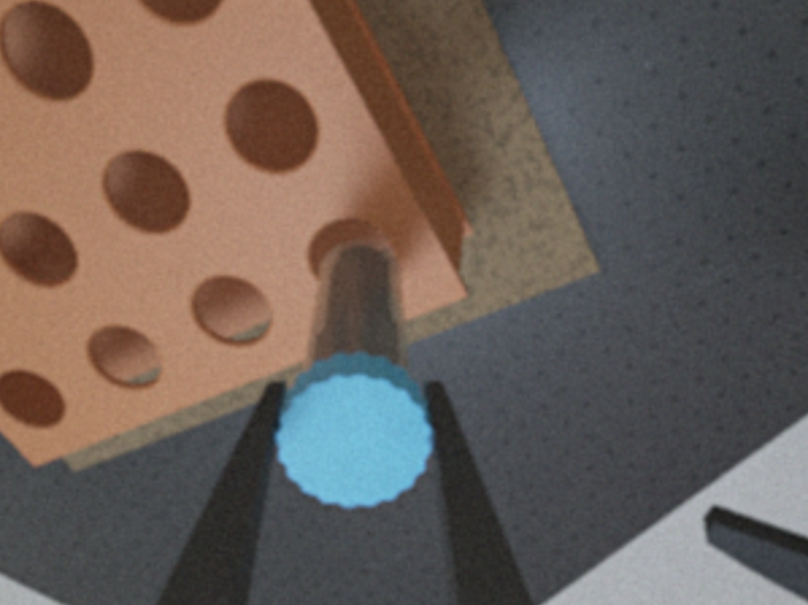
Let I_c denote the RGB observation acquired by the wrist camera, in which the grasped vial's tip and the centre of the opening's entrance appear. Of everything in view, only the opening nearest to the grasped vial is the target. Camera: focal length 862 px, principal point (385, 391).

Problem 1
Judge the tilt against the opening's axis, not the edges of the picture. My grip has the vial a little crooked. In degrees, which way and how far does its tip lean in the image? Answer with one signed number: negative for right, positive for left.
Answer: 4.6°
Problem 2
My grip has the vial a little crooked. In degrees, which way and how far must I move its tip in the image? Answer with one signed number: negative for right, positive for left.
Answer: -4.6°
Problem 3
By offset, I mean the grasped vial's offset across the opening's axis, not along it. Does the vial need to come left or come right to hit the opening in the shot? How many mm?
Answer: Left, 5 mm
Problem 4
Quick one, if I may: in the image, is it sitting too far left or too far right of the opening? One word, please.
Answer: right
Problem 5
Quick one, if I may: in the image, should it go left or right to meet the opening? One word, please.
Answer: left
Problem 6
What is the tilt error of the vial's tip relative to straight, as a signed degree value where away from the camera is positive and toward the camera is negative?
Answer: +11.1°
